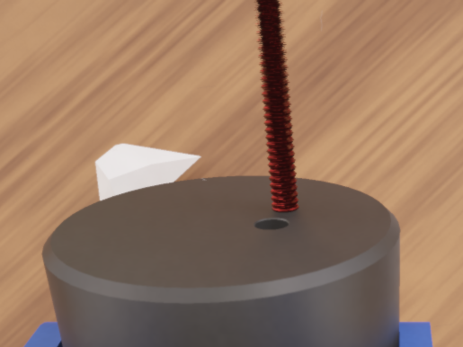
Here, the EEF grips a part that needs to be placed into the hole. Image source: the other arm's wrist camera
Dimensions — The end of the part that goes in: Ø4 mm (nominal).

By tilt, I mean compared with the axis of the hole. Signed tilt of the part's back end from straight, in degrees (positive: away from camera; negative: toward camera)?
+1.9°

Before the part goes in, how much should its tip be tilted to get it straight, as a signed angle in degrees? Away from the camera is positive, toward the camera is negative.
+1.9°

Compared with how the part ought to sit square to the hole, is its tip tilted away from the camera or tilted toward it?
Toward it

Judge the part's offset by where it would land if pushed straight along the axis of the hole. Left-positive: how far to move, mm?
2 mm

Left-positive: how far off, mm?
-2 mm

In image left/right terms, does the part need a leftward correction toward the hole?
Yes

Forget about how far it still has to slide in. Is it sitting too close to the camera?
No

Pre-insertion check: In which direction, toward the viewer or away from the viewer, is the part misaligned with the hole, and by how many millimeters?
Away from the viewer, 5 mm

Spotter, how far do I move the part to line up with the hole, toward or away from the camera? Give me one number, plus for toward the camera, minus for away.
+5 mm
